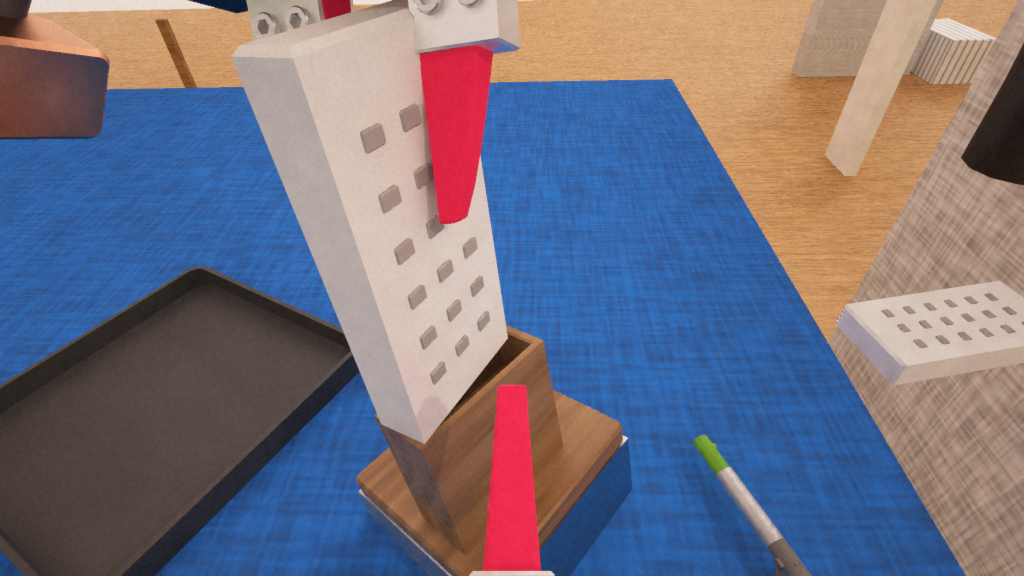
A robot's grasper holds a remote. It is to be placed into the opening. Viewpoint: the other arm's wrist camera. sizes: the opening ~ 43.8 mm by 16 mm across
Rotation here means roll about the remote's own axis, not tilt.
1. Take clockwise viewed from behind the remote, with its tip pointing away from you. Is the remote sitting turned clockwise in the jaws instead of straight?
yes
